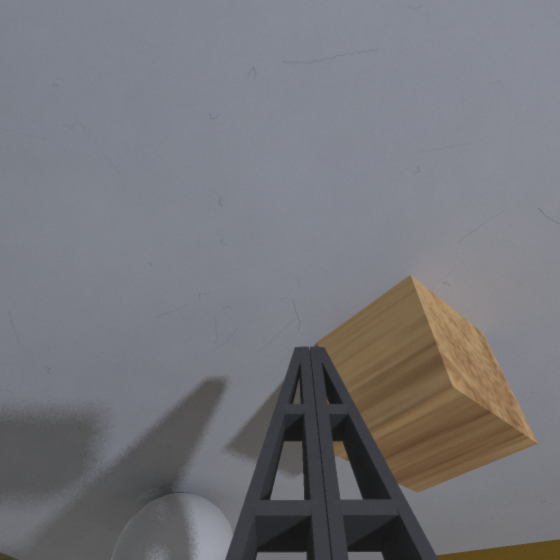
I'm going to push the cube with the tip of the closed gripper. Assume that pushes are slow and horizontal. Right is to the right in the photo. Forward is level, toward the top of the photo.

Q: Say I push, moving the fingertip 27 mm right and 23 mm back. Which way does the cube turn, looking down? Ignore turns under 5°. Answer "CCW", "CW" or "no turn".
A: no turn
